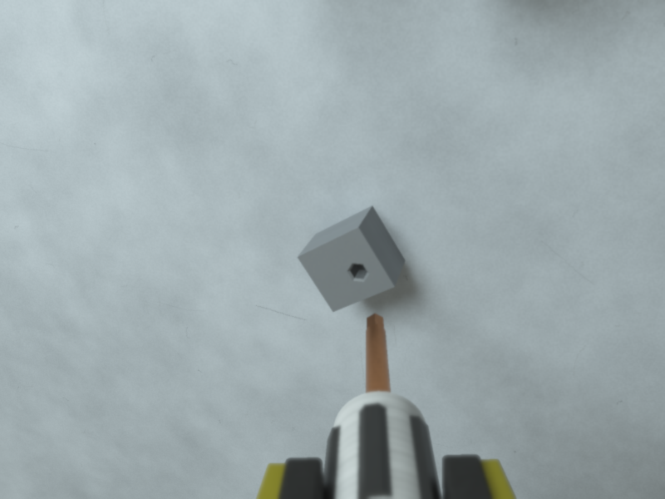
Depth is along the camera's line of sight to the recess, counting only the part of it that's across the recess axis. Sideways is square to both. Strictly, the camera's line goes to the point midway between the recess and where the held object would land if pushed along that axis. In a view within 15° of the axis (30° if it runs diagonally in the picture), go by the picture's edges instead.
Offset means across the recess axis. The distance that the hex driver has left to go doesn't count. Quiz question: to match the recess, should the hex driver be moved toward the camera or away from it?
Toward it
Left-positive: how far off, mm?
-13.8 mm
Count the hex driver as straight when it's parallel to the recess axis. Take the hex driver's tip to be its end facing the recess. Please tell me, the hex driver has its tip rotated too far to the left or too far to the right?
Too far to the left.
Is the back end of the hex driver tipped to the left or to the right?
right
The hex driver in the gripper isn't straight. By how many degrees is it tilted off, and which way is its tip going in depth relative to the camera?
14°, tip away from the camera
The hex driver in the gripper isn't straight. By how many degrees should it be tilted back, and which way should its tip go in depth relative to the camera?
14°, tip toward the camera
